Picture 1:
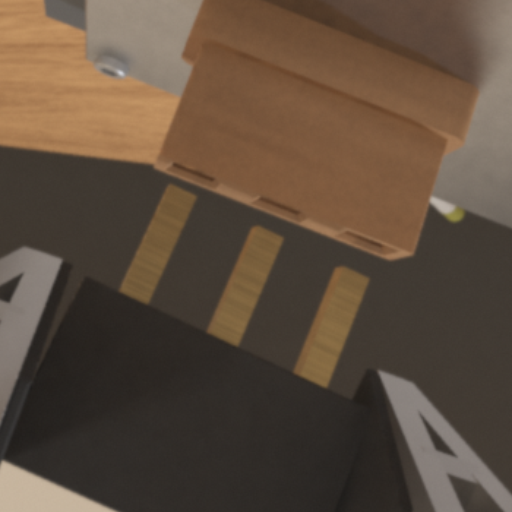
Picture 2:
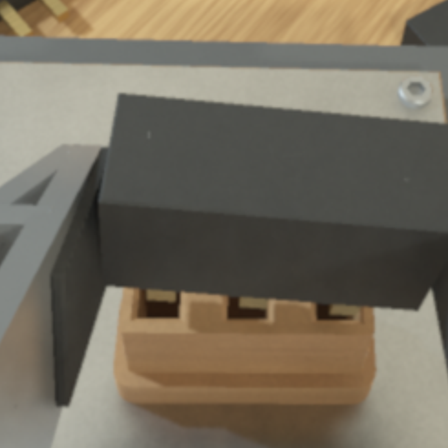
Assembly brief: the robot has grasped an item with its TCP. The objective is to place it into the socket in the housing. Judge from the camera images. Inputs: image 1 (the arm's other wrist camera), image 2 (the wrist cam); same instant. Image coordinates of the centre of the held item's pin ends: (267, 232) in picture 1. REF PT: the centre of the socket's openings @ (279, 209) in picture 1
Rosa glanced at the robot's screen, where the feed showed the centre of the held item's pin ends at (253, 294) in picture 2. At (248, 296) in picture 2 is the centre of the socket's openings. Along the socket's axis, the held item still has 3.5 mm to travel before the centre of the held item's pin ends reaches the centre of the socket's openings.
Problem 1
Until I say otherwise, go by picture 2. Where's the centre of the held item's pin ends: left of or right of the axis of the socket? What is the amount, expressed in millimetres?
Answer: 1 mm right
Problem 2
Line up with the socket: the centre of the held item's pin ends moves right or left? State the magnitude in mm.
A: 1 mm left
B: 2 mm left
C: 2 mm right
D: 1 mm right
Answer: A
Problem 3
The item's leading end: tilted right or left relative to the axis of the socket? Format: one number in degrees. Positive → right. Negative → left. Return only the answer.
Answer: -4
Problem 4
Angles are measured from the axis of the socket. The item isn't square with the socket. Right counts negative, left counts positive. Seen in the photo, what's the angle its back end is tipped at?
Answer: -4°
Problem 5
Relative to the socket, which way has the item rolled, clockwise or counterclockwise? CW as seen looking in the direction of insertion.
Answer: Clockwise
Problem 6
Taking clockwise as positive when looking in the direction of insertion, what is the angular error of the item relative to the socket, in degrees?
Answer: 2°
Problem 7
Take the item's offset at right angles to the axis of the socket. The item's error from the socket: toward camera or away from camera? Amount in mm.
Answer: Toward camera, 1 mm.
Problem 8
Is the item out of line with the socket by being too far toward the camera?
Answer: Yes
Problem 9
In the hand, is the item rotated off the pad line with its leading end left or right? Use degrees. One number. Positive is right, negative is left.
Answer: -6
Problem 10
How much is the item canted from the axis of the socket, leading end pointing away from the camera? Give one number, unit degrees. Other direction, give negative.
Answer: 0
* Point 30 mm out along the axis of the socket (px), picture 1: (197, 442)
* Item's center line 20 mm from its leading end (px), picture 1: (202, 384)
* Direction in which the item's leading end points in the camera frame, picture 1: [0.41, -0.87, 0.27]
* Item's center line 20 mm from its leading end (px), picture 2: (269, 227)
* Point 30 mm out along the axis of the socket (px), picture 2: (254, 192)
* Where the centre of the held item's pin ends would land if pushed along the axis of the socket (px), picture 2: (252, 304)
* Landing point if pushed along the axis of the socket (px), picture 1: (276, 206)
